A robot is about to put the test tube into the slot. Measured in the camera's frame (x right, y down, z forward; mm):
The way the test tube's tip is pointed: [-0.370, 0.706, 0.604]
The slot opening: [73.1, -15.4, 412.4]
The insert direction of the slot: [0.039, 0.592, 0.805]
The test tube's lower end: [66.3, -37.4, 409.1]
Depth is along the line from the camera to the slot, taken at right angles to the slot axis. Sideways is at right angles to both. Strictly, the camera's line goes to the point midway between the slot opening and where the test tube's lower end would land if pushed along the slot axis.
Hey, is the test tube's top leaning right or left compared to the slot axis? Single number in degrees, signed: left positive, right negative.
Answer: -21
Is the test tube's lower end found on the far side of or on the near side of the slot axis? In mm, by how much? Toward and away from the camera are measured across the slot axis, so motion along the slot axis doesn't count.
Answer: 14 mm to the far side
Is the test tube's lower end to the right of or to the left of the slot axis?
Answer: Left
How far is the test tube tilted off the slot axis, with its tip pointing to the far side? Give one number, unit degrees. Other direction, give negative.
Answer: -18
